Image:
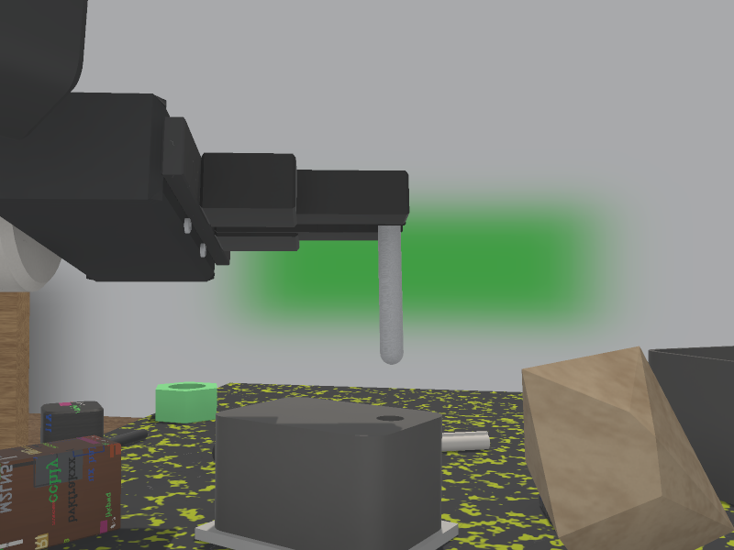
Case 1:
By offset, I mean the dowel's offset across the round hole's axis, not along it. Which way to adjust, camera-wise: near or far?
Far.
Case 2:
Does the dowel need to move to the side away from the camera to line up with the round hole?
Yes
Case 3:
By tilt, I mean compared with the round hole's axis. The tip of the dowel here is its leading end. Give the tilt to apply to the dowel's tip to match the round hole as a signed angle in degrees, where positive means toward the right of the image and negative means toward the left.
-2°
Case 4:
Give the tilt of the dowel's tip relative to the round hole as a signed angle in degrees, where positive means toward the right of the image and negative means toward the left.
+2°
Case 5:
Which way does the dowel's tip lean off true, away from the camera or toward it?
Toward
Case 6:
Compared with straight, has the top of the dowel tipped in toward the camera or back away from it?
It has tipped 12 degrees back away from the camera.
